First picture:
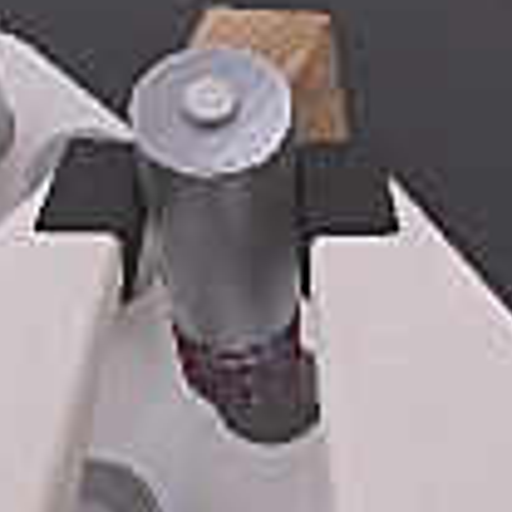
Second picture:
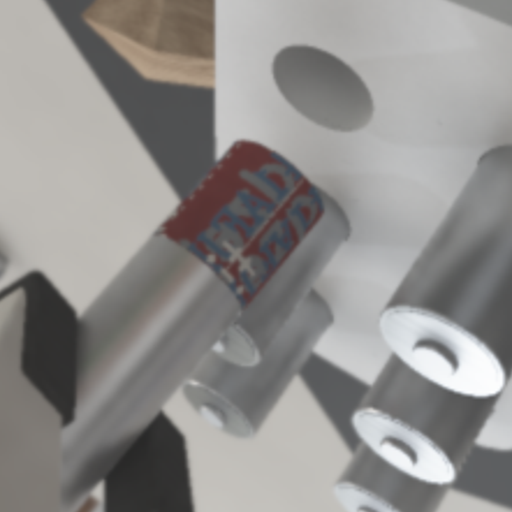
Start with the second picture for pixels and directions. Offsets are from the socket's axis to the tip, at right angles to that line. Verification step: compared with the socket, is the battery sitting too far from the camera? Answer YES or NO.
YES
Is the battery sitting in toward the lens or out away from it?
out
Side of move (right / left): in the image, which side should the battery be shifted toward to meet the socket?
Left
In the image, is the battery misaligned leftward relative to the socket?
No
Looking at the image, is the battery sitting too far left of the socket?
No
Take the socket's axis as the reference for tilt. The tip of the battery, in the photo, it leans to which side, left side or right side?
right
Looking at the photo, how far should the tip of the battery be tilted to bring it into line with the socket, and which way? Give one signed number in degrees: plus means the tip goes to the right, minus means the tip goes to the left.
-3°
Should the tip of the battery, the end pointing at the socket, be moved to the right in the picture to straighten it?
No
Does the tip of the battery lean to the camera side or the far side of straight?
It leans to the camera side, by 9°.
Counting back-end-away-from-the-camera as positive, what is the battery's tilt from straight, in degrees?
9 degrees
